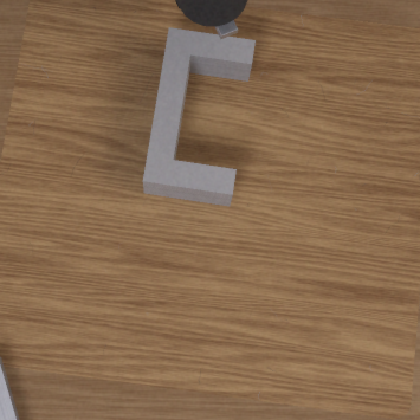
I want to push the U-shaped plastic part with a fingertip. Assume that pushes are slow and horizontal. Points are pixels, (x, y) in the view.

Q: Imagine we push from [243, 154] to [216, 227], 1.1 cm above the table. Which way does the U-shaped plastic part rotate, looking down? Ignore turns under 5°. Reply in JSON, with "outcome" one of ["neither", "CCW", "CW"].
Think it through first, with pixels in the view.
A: In the view, it goes mostly down.
The center of mass is at [187, 115].
The push's line passes right of the center of mass.
Pushing down, right of the center of mass, turns it clockwise.
Answer: {"outcome": "CW"}
